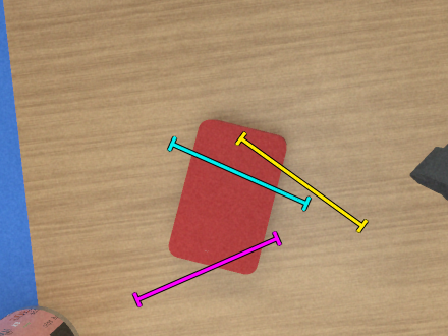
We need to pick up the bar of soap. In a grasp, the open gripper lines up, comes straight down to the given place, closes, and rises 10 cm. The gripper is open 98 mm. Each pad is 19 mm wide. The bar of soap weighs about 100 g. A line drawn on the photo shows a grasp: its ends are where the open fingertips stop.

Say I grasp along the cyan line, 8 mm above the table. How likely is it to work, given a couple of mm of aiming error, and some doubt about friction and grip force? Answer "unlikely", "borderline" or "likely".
likely
